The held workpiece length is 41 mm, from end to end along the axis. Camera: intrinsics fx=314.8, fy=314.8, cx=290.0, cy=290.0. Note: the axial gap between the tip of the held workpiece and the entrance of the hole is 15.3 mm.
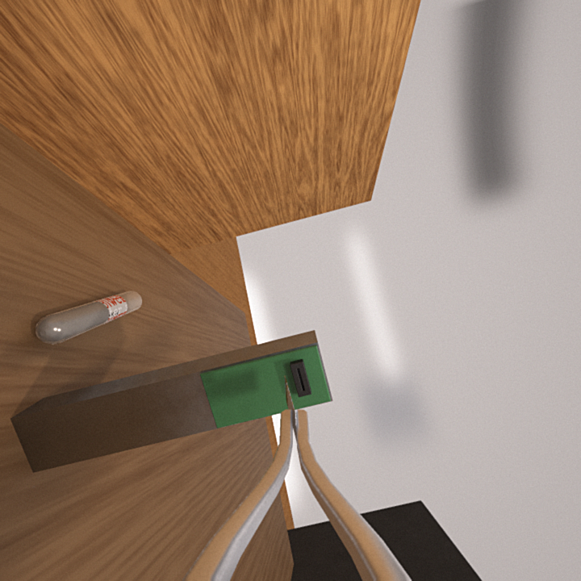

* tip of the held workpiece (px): [285, 387]
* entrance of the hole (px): [300, 379]
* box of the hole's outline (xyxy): [296, 368, 304, 391]
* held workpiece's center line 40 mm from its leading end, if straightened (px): [283, 431]
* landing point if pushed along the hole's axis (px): [286, 375]
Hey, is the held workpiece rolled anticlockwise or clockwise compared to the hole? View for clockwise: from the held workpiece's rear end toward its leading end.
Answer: clockwise
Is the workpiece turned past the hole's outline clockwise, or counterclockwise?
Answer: clockwise
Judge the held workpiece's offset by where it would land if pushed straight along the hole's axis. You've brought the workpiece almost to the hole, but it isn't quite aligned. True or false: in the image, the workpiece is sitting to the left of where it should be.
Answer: True
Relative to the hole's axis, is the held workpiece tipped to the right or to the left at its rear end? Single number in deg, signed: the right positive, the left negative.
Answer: 8
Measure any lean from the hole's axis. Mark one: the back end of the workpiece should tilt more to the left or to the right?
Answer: left
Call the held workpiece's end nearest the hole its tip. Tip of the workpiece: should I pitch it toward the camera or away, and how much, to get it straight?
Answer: Toward, 2°
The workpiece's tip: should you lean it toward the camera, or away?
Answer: toward
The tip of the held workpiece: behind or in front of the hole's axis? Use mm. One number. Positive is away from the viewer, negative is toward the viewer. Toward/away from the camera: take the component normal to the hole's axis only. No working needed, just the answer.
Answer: -2.8
